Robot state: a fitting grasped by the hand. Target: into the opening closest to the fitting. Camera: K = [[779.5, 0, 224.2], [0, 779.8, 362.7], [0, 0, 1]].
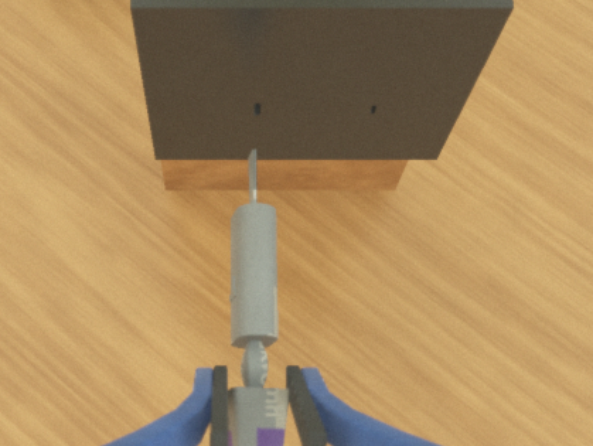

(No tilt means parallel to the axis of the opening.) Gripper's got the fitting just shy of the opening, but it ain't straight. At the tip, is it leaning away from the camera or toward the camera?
Toward
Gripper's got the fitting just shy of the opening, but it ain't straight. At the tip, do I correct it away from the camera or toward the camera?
Away
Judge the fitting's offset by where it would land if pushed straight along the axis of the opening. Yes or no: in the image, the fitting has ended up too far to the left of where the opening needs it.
Yes
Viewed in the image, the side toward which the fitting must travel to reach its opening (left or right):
Right
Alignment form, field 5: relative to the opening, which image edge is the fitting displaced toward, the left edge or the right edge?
Left edge
